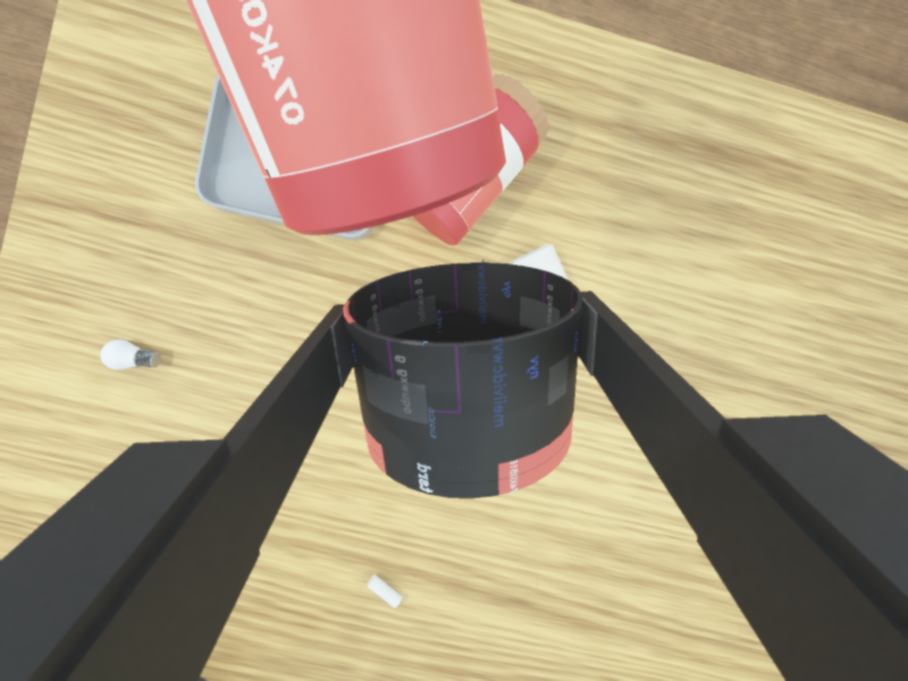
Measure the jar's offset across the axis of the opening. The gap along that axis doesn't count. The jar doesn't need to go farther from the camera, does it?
No, it doesn't.

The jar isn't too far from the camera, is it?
Yes, it is.

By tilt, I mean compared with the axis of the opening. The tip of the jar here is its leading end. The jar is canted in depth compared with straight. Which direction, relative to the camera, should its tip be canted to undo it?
Toward the camera

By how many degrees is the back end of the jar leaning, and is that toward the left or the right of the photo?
11°, toward the left.

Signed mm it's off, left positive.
16.4 mm

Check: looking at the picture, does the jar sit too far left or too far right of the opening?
Too far left

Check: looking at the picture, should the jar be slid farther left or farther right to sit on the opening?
Farther right
